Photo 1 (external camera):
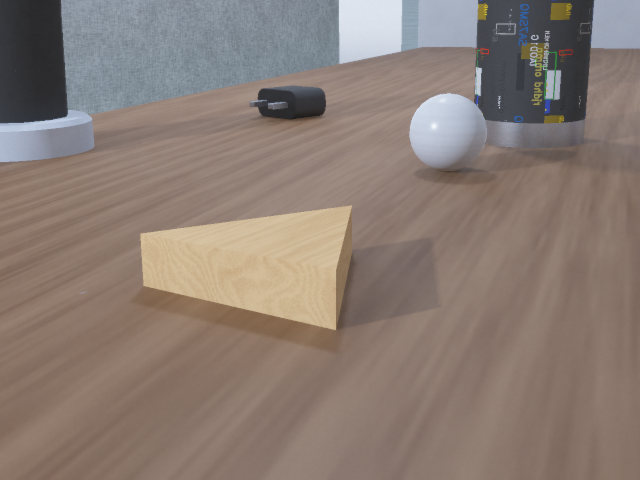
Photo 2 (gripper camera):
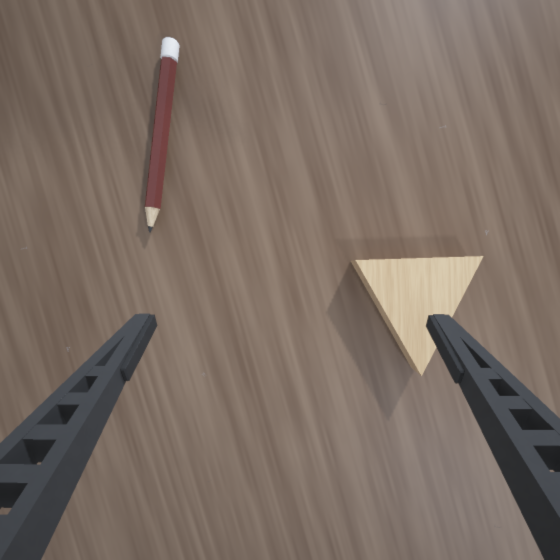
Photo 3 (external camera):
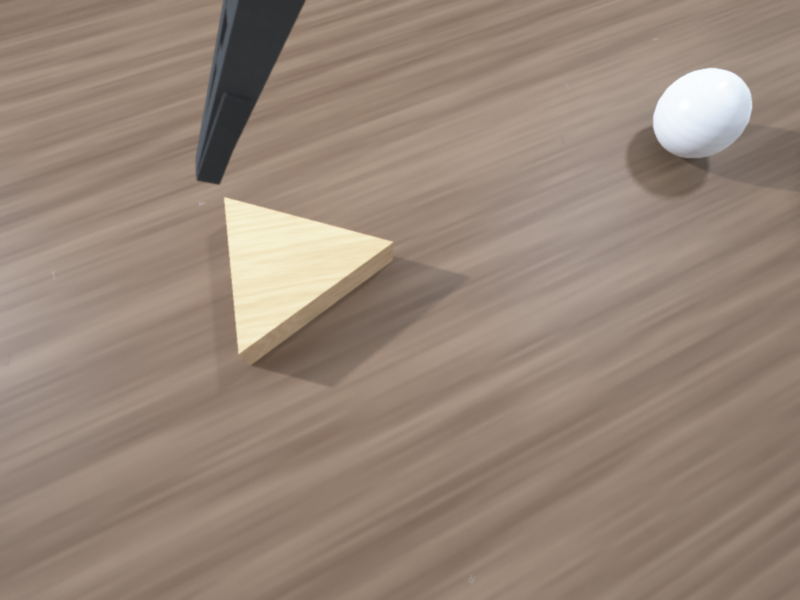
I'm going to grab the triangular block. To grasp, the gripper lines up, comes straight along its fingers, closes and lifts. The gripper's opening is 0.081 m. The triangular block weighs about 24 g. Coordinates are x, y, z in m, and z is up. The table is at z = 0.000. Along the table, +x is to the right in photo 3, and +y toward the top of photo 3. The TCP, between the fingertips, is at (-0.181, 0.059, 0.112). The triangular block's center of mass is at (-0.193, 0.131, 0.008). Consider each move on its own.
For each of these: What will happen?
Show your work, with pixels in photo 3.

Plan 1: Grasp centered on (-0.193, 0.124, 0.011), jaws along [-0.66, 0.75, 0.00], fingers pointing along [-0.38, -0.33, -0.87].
Open fingertips: (232, 218) and (349, 354)
Their height above the table: 0.011 m
Way in: a finger hits the triangular block at (236, 201).
Answer: A finger hits the triangular block on the way in.

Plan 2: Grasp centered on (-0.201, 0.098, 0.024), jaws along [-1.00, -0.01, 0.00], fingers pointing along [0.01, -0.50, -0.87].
Open fingertips: (140, 331) and (363, 331)
Their height above the table: 0.024 m
Way in: clear.
Between the pads: nothing. They close 0.007 m short of it.
Answer: The fingers miss it, and close on air.
